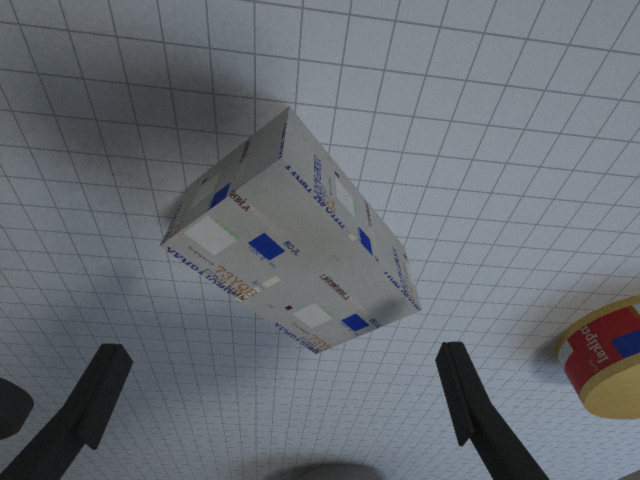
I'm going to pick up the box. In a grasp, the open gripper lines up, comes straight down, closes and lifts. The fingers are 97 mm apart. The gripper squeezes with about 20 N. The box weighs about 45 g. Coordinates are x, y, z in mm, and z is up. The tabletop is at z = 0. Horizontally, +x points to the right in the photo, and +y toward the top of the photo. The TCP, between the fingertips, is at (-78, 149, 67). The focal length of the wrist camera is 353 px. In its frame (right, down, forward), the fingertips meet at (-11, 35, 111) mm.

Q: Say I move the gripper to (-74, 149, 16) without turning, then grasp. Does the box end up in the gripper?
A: Yes
